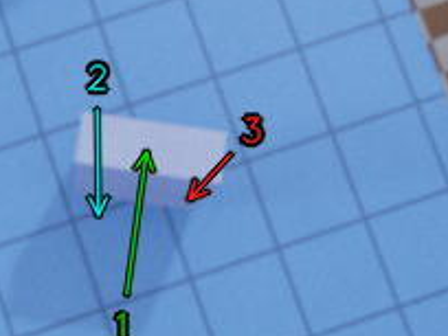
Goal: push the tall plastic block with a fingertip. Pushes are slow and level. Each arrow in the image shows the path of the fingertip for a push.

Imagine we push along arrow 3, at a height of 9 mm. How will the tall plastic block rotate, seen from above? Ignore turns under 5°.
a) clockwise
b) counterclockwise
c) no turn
a
